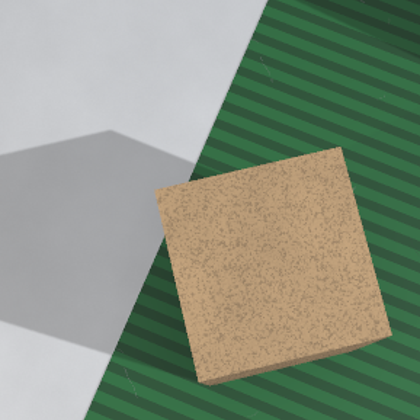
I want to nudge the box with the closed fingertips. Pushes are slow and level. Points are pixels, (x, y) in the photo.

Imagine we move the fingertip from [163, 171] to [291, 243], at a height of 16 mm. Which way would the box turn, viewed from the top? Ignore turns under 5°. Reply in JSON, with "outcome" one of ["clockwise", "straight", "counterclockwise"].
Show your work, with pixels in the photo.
In the photo, it goes mostly right.
The center of mass is at [266, 281]. Projected to the push's height, it's at [264, 292].
The push's line passes above the center of mass.
Pushing right, above the center of mass, turns it clockwise.
Answer: {"outcome": "clockwise"}
